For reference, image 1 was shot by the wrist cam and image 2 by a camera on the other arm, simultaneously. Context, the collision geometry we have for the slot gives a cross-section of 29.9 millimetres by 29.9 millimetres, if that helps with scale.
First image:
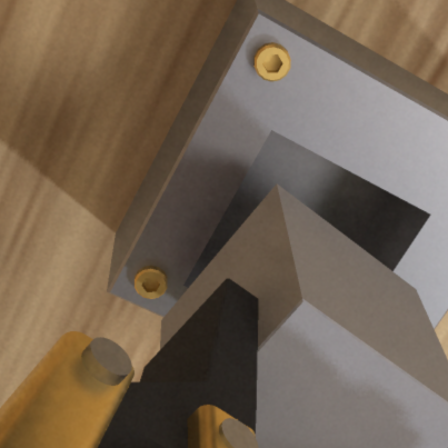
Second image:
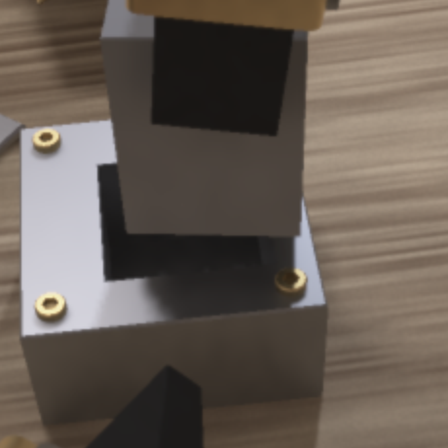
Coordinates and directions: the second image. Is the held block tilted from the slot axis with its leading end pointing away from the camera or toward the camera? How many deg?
0°
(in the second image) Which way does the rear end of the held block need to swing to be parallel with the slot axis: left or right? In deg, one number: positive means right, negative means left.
0
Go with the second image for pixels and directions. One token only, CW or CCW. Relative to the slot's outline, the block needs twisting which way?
CCW
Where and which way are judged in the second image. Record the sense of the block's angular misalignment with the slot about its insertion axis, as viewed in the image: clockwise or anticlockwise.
clockwise
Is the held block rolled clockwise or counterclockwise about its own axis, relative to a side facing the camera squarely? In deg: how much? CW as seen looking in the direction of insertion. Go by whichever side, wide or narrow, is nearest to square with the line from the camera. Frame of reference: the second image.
clockwise, 6°
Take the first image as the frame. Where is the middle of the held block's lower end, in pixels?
[288, 303]
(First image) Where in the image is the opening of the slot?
[306, 250]
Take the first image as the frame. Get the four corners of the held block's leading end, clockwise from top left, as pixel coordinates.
[276, 182], [415, 288], [299, 410], [161, 319]
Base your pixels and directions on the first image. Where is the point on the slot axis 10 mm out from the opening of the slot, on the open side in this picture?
[312, 276]
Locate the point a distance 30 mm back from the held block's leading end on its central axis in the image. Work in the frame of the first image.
[308, 405]
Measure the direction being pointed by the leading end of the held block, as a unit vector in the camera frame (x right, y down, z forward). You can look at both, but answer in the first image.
[-0.08, -0.49, 0.87]
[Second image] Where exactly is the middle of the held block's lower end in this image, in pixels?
[219, 176]
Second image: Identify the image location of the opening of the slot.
[183, 212]
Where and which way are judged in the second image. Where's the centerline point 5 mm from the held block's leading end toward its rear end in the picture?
[218, 153]
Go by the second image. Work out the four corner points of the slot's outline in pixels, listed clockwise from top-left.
[96, 164], [255, 147], [277, 264], [104, 282]
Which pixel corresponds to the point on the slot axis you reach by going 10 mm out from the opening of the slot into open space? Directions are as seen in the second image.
[179, 170]
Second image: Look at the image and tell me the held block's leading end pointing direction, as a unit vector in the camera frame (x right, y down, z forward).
[0.06, 0.59, 0.81]
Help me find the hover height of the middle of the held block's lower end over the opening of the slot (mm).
7.9 mm
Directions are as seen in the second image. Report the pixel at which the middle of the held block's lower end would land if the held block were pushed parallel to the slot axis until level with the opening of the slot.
[220, 209]
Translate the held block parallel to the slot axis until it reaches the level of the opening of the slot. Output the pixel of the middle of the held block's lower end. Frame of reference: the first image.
[284, 282]
